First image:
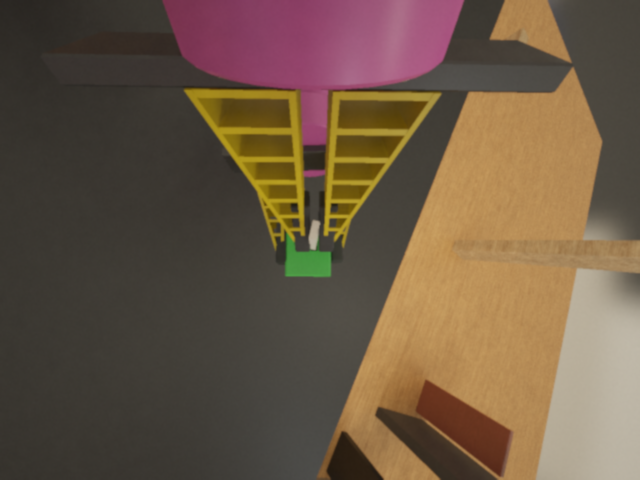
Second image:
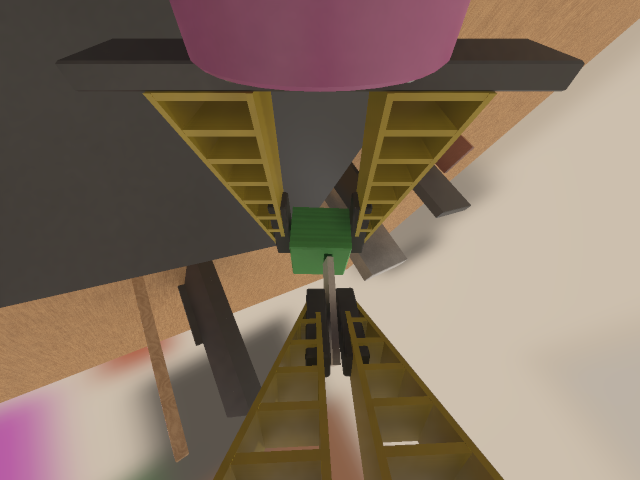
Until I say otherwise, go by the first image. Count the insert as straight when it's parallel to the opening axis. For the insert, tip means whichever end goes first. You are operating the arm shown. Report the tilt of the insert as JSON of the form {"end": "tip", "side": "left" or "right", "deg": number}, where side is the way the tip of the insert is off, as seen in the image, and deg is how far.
{"end": "tip", "side": "left", "deg": 2}
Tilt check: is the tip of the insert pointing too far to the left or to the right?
left
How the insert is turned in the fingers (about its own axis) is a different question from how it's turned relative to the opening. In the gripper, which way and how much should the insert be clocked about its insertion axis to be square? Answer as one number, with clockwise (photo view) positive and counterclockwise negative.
-13°
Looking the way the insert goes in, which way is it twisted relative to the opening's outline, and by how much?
Clockwise, 12°
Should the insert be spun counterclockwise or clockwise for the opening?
Counterclockwise
